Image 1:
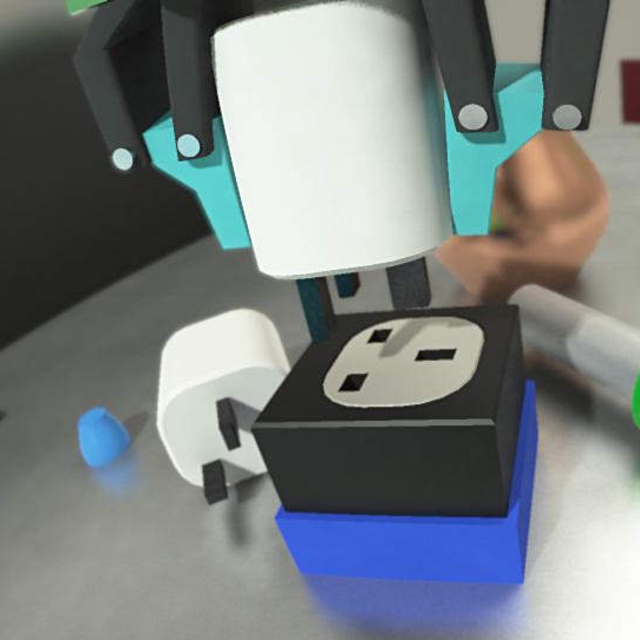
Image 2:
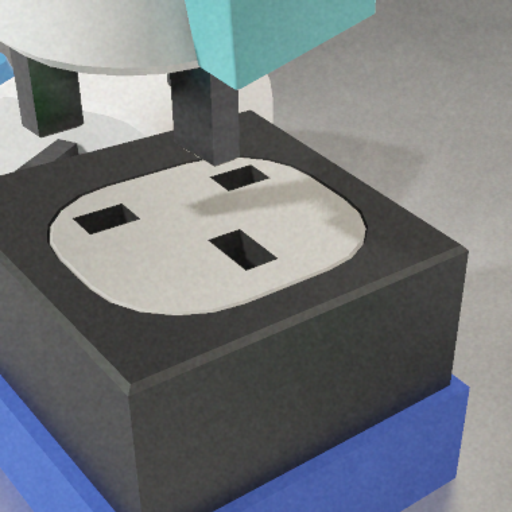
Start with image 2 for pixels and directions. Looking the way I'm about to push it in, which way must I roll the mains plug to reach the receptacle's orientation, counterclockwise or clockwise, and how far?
Clockwise, 5°.
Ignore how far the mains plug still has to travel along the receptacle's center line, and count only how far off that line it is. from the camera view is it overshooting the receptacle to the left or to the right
to the left
